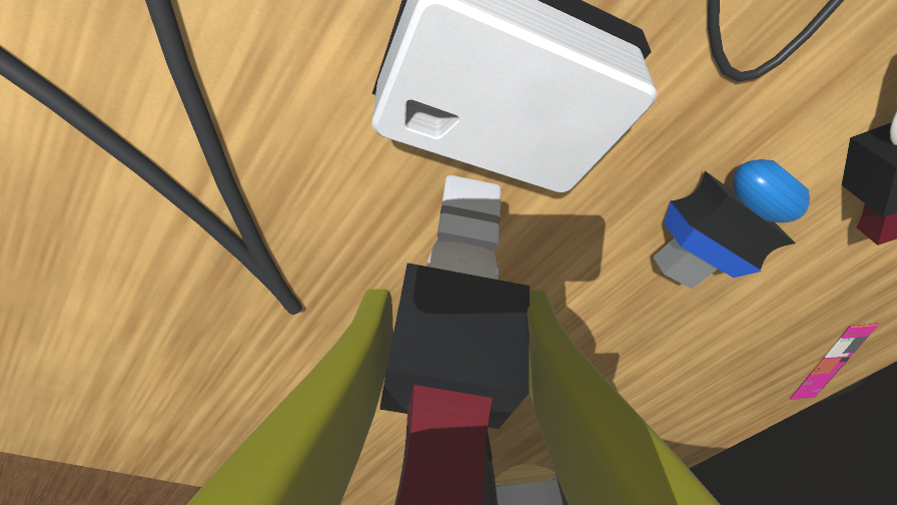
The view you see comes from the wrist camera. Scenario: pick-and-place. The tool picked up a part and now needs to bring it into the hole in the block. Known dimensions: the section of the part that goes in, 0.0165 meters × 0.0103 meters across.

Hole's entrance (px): (428, 121)
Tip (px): (471, 191)
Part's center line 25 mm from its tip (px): (463, 258)
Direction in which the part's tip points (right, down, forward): [0.11, -0.79, 0.60]
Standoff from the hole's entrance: 21.8 mm
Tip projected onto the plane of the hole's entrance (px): (469, 140)

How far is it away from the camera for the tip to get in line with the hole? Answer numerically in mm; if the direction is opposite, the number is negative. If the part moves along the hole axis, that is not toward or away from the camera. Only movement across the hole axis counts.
-7.7

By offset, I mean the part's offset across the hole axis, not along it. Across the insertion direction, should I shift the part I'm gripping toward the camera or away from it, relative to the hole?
I should shift it toward the camera.

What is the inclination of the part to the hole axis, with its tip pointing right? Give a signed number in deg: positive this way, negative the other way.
6

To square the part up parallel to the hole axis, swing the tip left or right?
Left

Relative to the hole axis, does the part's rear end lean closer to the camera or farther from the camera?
Closer

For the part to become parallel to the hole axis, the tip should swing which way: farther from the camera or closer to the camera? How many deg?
3 deg closer

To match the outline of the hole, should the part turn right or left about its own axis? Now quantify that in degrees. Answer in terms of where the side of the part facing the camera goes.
14 deg right

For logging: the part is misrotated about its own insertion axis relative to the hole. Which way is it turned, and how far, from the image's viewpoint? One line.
counterclockwise 14 degrees
